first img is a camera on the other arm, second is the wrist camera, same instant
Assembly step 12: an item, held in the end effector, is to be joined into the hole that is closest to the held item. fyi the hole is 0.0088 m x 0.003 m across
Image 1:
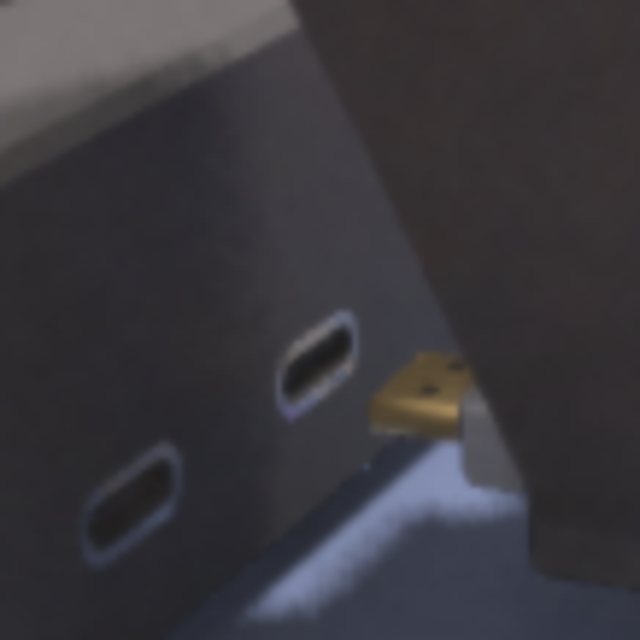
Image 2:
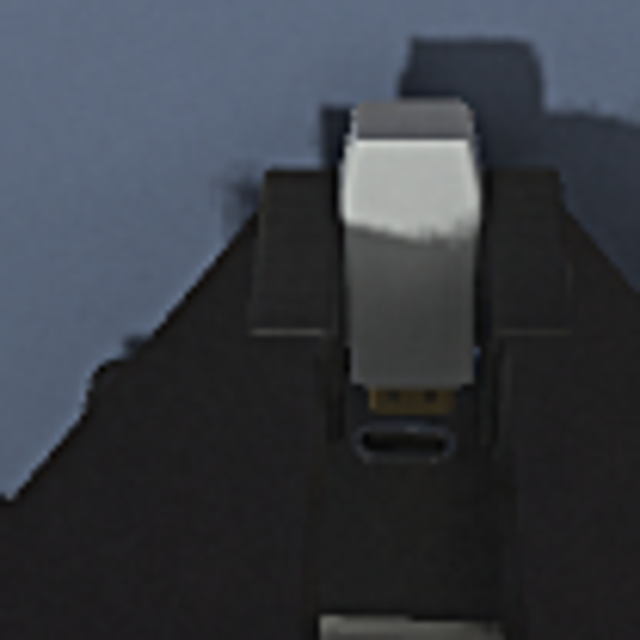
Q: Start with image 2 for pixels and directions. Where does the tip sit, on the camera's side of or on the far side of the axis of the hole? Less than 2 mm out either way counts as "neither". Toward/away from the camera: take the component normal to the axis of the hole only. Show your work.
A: Image 2: tip at [412, 405], hole at [403, 442]
Image 1: tip at [397, 390], hole at [317, 364]
Let g be the gap along the axis, d the offset away from image 2's camera, and s the offset to the right in image 2
s ≈ 0.8 mm
In image 2 it looks 3.8 mm out along the axis: 0.56 g + 0.83 d = 3.8
In image 1 it looks 5.1 mm out along the axis: 0.87 g + 0.24 d - 0.42 s = 5.1
Solving: g = 6.1 mm, d = 0.4 mm
Answer: neither

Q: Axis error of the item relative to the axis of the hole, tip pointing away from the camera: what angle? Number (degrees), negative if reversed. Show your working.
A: If it were straight, the item would be seen about 36° from end-on
It's seen about 36° from end-on
Its back end leans 36 - 36 = 0°
Answer: 0
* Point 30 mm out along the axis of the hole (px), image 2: [402, 252]
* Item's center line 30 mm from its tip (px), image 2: [412, 200]
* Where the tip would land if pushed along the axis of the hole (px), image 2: [412, 438]
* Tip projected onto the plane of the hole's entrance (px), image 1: [311, 376]
